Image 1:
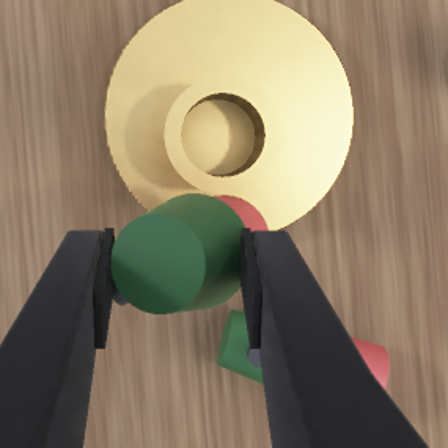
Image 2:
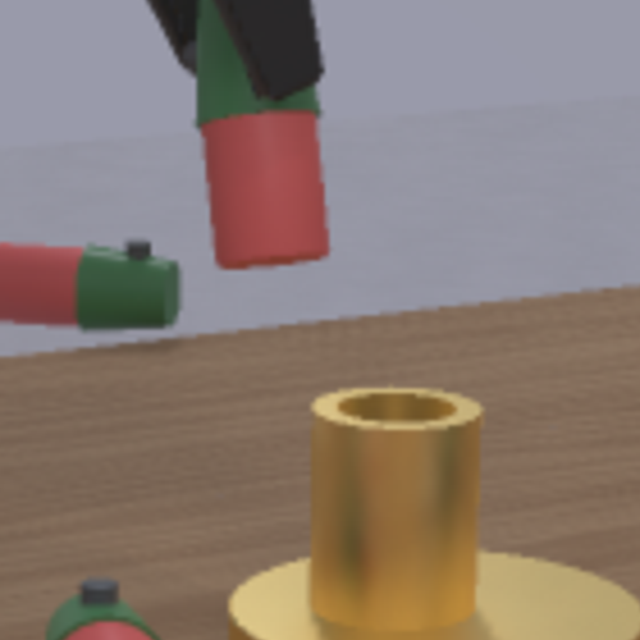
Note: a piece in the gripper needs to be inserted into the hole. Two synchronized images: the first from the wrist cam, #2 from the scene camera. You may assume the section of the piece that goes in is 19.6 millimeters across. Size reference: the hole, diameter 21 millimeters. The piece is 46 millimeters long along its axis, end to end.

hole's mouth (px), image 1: (223, 134)
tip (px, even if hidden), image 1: (226, 240)
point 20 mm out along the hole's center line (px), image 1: (229, 132)
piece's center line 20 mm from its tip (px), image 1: (200, 249)
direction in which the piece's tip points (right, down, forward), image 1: [0.30, 0.03, 0.95]
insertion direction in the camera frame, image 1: [-0.01, 0.02, 1.00]
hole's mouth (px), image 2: (396, 407)
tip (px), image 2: (273, 261)
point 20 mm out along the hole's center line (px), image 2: (399, 294)
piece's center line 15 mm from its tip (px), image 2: (264, 173)
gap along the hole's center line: 27.3 mm
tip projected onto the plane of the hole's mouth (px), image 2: (271, 418)
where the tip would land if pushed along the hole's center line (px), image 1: (218, 229)
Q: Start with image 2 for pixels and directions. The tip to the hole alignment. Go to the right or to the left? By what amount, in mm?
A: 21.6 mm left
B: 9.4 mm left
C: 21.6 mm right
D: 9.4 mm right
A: C
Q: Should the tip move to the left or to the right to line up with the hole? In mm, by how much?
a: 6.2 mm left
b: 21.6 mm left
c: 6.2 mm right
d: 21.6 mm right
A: d
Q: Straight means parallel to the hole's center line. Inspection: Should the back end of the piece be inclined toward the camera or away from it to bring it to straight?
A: The back end should be inclined 16.9° toward the camera.
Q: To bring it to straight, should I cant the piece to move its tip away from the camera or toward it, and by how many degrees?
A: Tip away from the camera, 16.9°
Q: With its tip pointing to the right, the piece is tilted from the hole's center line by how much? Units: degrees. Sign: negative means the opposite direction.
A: +7.0
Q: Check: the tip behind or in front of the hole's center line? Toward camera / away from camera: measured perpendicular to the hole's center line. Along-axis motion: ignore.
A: in front
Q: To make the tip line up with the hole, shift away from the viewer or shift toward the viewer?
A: away
